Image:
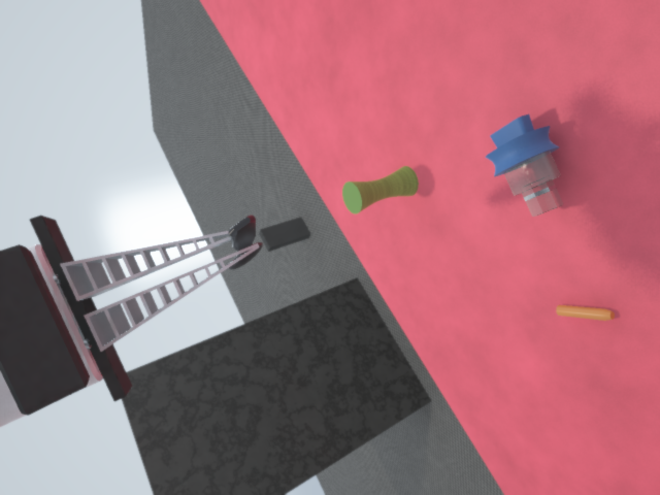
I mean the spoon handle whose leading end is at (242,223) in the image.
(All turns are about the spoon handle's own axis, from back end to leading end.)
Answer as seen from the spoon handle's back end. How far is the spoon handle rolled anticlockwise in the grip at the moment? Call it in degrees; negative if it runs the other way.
-14
